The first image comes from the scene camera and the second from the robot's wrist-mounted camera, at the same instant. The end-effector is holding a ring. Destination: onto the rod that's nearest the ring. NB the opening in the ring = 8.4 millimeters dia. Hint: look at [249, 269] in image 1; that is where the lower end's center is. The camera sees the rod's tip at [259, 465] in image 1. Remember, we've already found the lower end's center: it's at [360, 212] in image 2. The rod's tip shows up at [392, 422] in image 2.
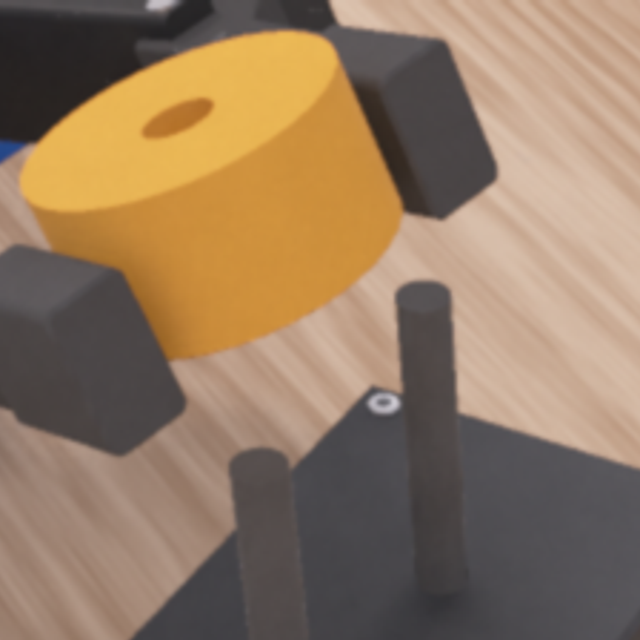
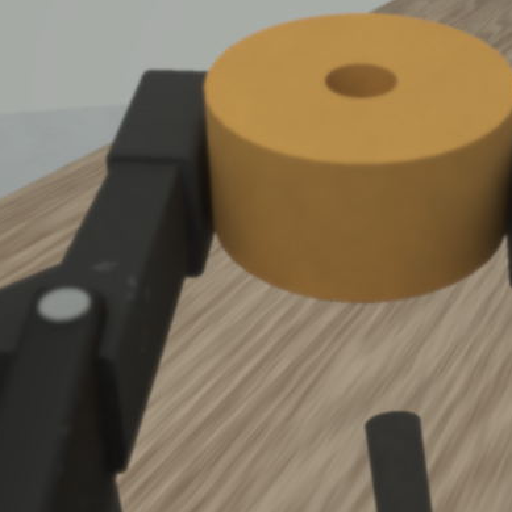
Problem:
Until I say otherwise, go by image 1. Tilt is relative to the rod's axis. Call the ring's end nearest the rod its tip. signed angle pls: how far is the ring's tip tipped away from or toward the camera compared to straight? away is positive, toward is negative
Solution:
-10.0°
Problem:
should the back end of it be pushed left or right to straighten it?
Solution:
right
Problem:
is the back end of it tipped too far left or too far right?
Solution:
left
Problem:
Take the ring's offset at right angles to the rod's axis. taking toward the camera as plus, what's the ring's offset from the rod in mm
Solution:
+0.9 mm
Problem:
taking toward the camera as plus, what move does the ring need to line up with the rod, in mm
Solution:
-0.9 mm
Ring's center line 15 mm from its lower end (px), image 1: [191, 148]
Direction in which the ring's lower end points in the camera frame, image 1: [0.31, 0.75, 0.58]
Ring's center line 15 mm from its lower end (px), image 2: [361, 107]
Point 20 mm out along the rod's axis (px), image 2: [372, 273]
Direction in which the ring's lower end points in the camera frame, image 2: [0.00, 0.86, 0.51]
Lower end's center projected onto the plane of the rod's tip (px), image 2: [388, 417]
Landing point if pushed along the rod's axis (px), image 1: [272, 469]
